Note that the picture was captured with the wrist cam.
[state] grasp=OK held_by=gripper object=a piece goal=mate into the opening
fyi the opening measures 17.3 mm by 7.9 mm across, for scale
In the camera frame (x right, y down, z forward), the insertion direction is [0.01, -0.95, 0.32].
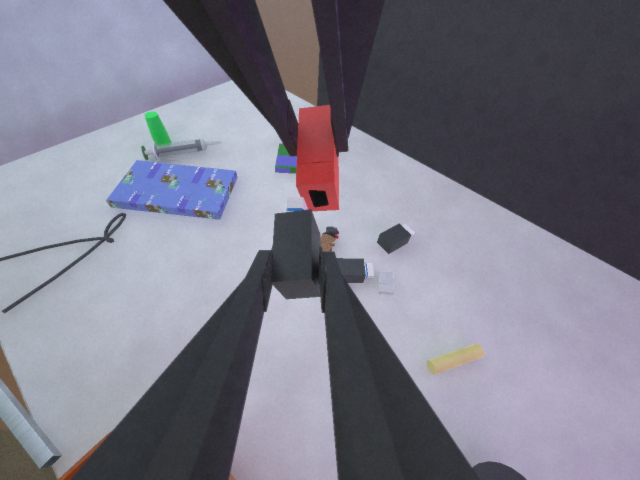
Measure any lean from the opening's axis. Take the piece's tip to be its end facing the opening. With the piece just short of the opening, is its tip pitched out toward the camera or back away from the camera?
Back away from the camera
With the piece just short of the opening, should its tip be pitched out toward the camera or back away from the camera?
Out toward the camera
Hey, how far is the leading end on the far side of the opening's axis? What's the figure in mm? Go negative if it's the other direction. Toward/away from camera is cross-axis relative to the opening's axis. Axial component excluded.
-2.6
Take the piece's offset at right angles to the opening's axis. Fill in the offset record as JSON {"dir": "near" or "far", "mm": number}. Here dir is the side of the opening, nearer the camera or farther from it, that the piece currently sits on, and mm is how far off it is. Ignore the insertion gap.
{"dir": "near", "mm": 2.6}
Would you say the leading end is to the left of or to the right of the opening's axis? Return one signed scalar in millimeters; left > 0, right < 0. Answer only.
9.2
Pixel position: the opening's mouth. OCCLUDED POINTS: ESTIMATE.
(319, 198)
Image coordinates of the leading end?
(299, 206)
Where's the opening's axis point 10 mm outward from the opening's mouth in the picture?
(318, 218)
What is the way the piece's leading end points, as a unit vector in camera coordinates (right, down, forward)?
[-0.01, -0.88, 0.47]
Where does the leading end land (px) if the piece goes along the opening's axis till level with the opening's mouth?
(299, 195)
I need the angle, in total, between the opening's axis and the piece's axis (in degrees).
9
